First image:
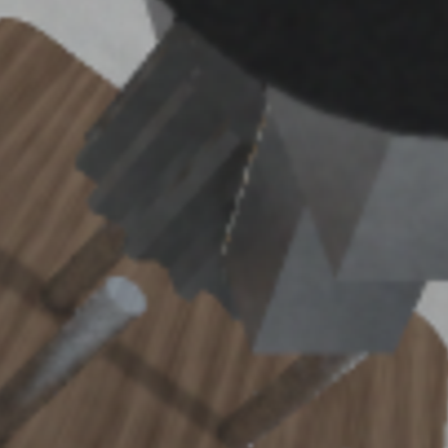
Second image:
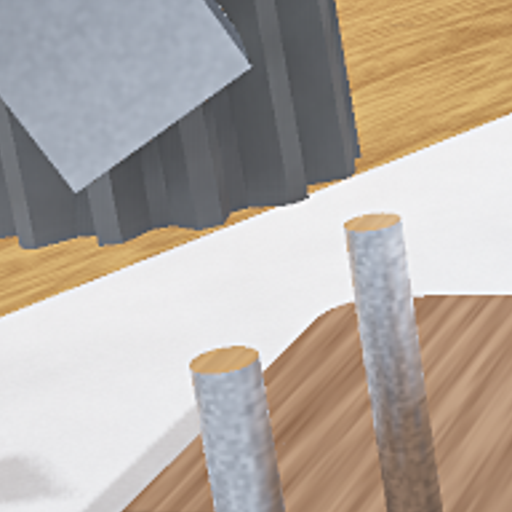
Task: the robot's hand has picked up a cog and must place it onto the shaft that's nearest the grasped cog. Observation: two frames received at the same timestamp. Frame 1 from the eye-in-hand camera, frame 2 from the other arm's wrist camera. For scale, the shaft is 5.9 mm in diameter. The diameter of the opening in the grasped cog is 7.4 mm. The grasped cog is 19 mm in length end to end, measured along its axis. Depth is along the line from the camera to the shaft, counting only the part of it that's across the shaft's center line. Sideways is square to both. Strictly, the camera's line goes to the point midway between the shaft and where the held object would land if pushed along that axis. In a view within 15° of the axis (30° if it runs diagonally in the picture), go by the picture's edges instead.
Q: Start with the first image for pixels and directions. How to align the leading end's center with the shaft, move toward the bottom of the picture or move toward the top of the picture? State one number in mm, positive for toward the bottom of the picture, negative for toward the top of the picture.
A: 1.4
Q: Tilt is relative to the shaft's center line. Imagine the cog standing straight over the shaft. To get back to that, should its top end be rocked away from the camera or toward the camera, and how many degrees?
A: Toward the camera, 2 degrees.
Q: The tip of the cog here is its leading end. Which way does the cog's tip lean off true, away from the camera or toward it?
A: Toward
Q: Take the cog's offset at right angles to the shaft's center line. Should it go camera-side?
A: No.
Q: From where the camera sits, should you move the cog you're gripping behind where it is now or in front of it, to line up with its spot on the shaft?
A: Behind
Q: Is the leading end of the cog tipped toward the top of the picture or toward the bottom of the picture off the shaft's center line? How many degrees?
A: Down, 3 degrees
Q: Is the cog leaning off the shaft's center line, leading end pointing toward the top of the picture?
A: No
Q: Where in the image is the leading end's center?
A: (187, 218)
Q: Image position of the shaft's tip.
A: (126, 294)
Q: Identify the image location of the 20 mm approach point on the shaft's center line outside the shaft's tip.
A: (227, 196)
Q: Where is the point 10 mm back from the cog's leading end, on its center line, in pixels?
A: (239, 161)
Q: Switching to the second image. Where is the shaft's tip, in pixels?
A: (224, 359)
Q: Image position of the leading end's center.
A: (173, 192)
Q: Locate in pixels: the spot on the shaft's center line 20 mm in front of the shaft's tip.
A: (183, 126)
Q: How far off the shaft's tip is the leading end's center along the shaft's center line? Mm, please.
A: 14.8 mm
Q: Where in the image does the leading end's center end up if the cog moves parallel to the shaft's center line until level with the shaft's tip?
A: (203, 363)
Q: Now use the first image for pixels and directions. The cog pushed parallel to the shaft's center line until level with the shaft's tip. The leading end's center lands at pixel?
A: (114, 290)
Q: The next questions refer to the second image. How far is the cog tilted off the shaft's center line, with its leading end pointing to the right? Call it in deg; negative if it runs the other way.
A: 1
